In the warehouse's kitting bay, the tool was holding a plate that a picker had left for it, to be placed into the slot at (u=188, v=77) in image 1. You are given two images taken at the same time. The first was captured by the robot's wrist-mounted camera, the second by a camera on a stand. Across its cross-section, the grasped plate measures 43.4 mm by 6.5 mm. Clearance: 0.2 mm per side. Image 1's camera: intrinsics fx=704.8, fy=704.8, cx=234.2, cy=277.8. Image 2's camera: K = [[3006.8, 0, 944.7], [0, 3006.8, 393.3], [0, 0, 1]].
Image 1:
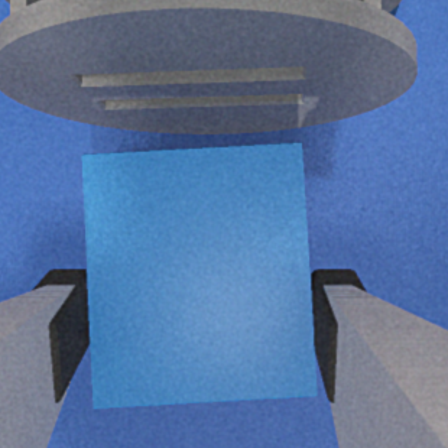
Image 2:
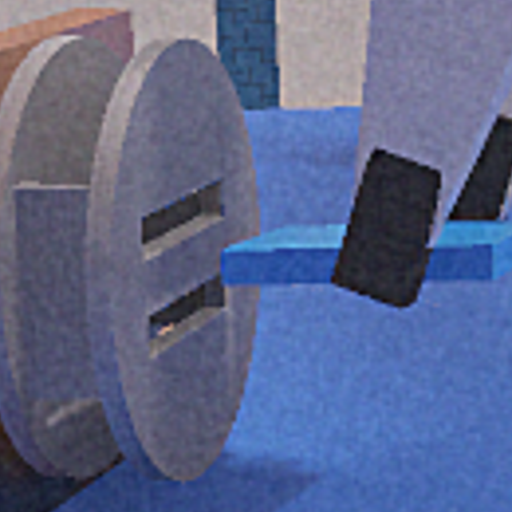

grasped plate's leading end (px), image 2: [253, 255]
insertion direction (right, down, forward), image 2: [-1.00, -0.03, 0.09]
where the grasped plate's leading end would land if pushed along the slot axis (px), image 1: [192, 87]
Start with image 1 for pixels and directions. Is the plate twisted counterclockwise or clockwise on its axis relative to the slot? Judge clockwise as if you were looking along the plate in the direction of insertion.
clockwise
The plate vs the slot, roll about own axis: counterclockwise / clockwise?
clockwise
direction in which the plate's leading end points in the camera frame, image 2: [-1.00, 0.02, 0.05]
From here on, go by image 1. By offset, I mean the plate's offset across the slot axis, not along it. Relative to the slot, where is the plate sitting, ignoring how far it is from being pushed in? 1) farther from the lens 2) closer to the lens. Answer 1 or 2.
1
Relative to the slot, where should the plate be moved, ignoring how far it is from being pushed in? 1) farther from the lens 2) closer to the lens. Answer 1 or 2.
2
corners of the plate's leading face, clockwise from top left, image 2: [219, 250], [282, 226], [284, 259], [221, 285]
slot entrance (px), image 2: [184, 218]
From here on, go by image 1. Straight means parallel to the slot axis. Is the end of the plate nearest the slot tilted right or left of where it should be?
left
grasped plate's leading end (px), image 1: [192, 151]
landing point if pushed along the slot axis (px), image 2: [185, 253]
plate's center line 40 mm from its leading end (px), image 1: [203, 350]
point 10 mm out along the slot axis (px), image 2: [236, 219]
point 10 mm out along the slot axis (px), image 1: [188, 129]
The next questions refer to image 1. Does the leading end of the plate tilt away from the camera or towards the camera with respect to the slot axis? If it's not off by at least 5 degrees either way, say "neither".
neither
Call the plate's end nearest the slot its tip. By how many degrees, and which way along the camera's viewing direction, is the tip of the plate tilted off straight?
2° away from the camera
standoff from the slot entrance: 13 mm
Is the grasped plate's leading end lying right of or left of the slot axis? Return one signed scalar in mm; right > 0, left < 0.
1
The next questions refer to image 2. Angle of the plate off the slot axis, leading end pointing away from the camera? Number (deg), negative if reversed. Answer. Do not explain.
-2
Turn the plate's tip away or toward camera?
away
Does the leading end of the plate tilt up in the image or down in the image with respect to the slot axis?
down
